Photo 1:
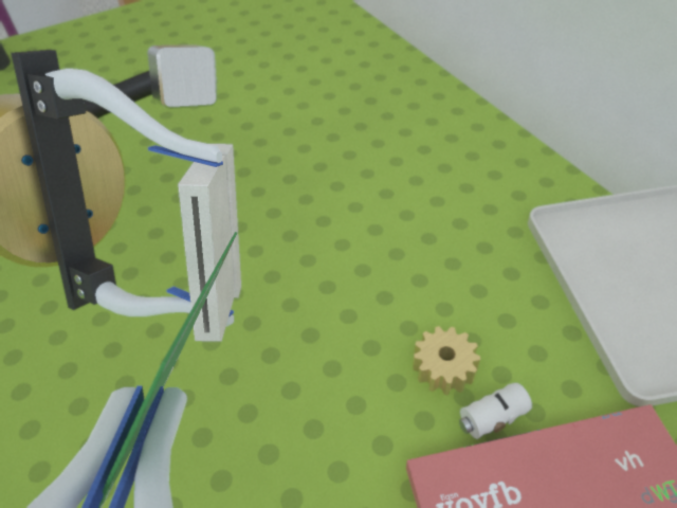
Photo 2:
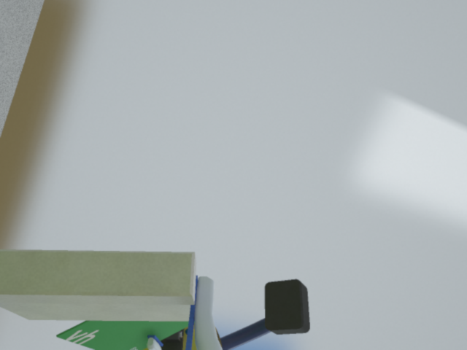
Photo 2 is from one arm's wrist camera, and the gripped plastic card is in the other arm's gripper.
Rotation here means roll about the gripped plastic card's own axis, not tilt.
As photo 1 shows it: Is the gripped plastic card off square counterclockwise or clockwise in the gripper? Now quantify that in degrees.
Clockwise, 26°
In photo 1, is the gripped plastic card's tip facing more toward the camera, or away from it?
Away
